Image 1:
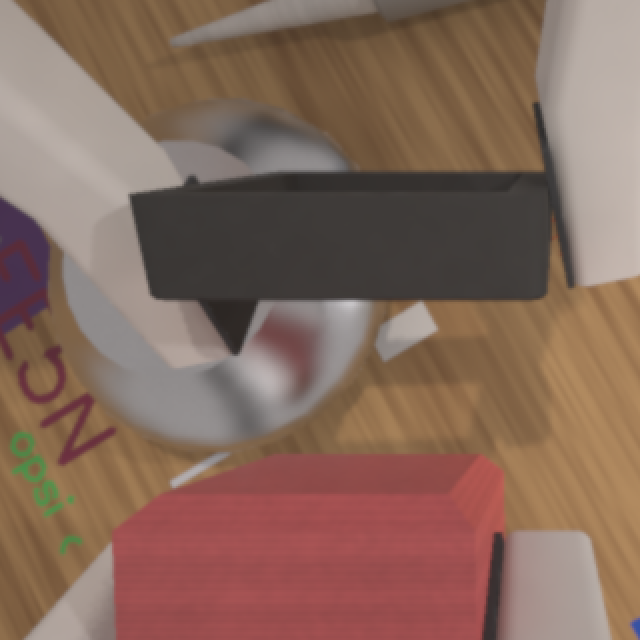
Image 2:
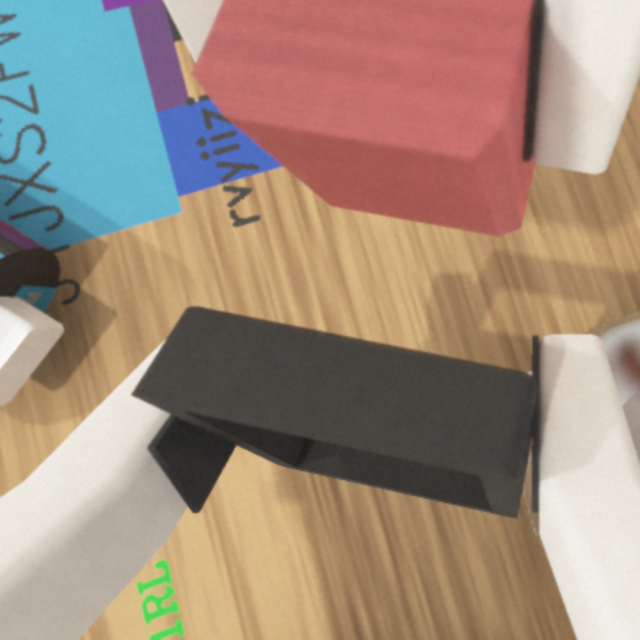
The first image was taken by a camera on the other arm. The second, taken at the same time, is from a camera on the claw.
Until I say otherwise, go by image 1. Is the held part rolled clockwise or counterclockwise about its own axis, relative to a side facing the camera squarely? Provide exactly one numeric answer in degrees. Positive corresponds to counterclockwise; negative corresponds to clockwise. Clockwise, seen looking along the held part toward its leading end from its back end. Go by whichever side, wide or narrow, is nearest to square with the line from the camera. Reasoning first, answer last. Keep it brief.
Across its leading end, its midline runs from (231, 264) to (550, 264)
Square to the camera, that would run from (218, 271) to (546, 258)
So it's rolled about 14° clockwise
Answer: -14
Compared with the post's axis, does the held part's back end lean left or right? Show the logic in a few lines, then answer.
Leading end at (390, 264)
10 mm back along its center line: (381, 160)
If it were straight, that would be at (389, 164)
The difference has a component of 8.2 px left
At about 10.5 px/mm, that's 8.2 / 10.5 = 0.8 mm
Its back end leans asin(0.8 / 10) = 5° that way, so its leading end points right
Answer: left
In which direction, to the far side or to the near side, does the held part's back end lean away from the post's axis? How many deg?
near side, 17°
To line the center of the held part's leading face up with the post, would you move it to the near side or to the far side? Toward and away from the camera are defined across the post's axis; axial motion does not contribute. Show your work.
Image 1: leading end at (390, 264), post at (348, 470)
Image 2: leading end at (392, 393), post at (386, 187)
Let g be the gap along the axis, d the offset away from image 1's camera, and s the offset to the right in image 1
s ≈ 4.0 mm
In image 1 it looks 20.5 mm out along the axis: 0.99 g + 0.16 d - 0.01 s = 20.5
In image 2 it looks 6.9 mm across the axis (right is positive): 0.61 d - 0.79 s = 6.9
Solving: g = 18.1 mm, d = 16.5 mm
Answer: near side
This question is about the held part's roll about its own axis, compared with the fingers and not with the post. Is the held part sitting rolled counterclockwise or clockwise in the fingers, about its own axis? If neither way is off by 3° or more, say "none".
none
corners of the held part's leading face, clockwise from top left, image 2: (180, 301), (538, 373), (529, 453), (306, 405)
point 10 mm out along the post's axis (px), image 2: (354, 294)
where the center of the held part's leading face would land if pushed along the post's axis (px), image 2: (432, 241)
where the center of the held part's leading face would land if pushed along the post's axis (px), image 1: (393, 443)
